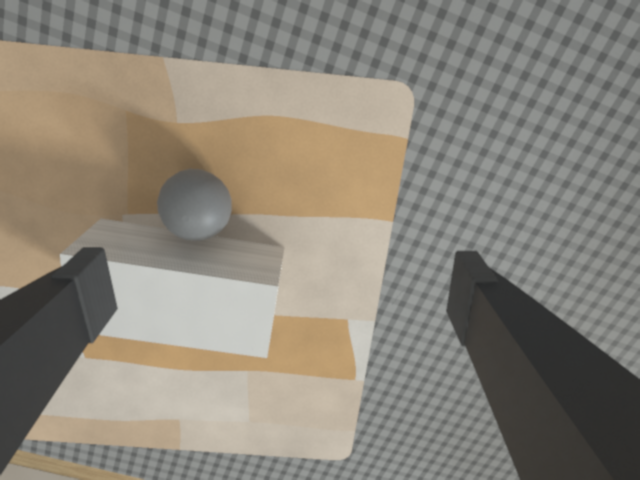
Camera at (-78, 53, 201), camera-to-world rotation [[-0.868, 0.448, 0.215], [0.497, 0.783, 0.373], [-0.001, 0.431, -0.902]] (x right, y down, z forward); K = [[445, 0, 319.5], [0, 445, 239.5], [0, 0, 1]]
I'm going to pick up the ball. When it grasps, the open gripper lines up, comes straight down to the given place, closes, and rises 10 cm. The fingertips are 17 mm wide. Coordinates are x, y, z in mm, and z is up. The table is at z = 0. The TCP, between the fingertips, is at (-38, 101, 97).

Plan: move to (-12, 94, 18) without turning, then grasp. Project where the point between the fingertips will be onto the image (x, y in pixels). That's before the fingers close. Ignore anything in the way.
(236, 199)

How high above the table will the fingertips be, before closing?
18 mm

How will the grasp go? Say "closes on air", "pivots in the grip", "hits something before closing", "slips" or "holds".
holds
